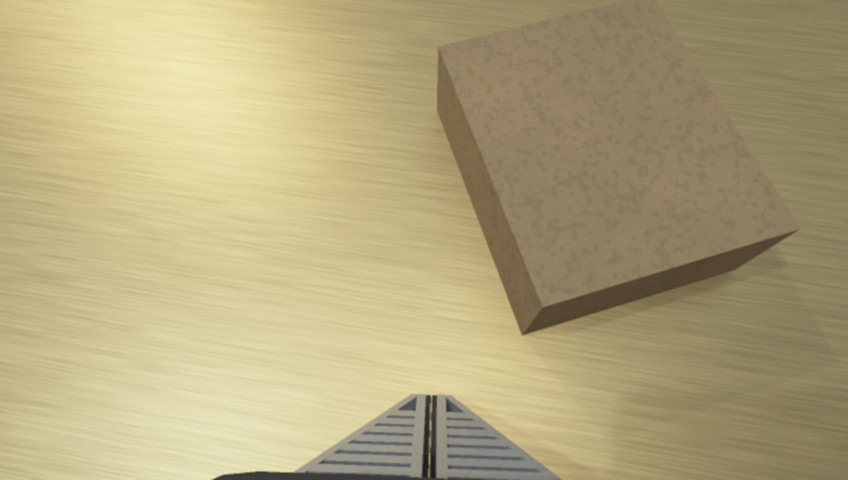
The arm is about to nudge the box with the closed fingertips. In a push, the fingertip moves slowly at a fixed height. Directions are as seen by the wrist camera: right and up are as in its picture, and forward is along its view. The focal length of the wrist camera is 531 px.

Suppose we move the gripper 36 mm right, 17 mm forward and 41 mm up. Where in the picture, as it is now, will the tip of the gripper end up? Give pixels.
(552, 248)

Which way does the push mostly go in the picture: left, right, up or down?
up

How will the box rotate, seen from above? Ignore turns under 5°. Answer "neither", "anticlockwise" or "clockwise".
anticlockwise

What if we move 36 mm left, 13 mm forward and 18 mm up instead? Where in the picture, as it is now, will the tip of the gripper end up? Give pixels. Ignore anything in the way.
(304, 332)
